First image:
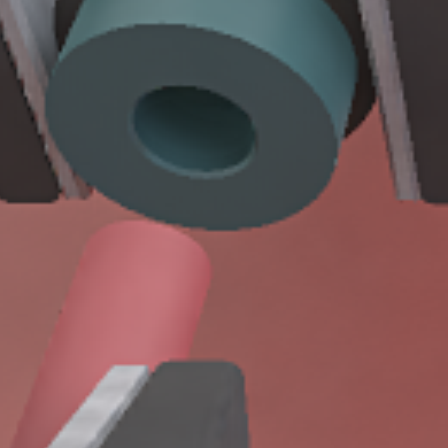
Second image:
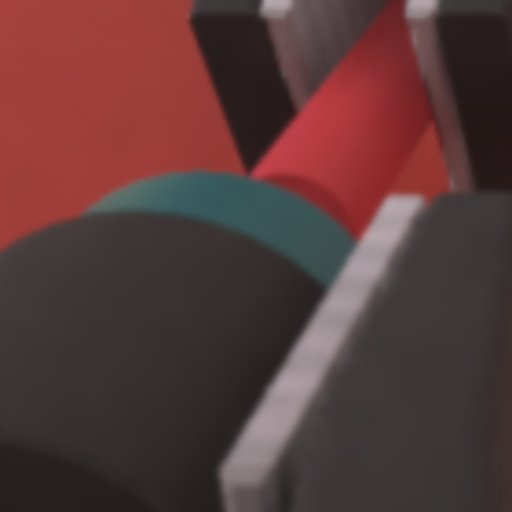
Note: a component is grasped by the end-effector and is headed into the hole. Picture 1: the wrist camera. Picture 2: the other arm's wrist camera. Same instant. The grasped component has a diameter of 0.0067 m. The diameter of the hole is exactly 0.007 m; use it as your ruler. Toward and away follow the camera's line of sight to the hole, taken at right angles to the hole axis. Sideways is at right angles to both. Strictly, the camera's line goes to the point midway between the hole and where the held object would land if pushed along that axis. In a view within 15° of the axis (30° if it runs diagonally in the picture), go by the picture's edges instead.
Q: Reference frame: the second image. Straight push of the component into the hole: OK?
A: Yes. It's lined up and straight, so push it straight in.
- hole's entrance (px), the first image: (193, 132)
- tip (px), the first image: (148, 263)
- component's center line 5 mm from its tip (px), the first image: (125, 333)
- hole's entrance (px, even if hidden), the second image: (219, 332)
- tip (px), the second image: (288, 231)
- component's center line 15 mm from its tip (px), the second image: (365, 121)
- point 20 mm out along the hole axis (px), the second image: (340, 159)
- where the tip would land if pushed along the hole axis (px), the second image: (219, 330)
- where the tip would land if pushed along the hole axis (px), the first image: (192, 131)
